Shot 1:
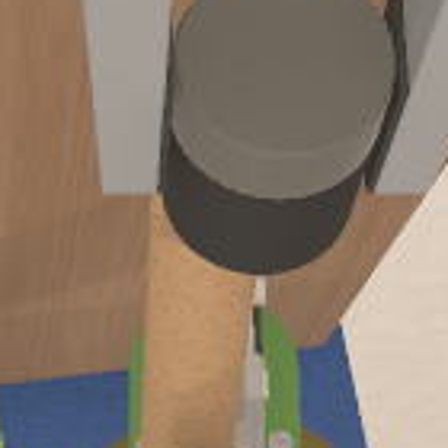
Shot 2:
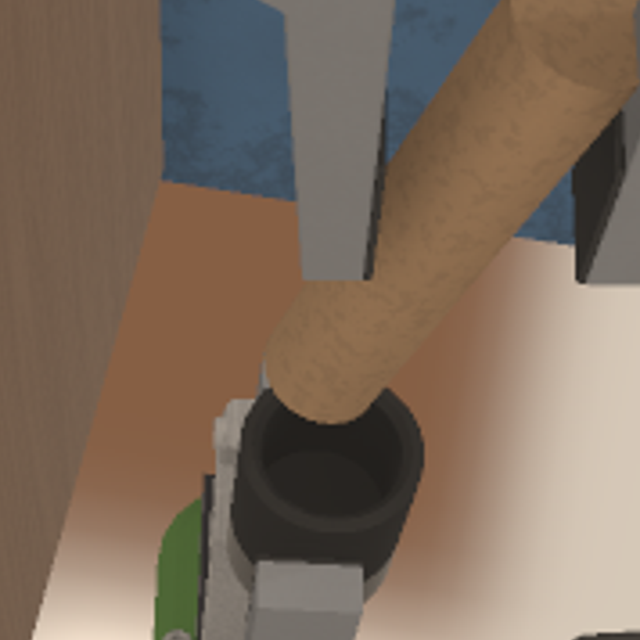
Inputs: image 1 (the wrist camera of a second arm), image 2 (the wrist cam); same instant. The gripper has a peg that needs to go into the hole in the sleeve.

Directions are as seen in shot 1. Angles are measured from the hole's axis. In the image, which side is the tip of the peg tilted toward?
Left

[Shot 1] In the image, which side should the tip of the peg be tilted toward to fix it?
Right

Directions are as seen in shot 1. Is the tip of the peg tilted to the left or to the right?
The tip is tilted to the left.

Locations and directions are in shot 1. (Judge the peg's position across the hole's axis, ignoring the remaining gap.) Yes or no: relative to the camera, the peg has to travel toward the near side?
Yes

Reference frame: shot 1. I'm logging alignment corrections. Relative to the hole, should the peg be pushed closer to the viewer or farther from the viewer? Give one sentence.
It should be pushed closer to the viewer.

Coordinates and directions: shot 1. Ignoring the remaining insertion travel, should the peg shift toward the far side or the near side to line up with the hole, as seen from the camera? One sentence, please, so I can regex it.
It should shift toward the near side.

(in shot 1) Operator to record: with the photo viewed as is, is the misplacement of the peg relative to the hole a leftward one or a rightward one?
Leftward

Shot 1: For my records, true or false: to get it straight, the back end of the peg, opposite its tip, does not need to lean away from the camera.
False
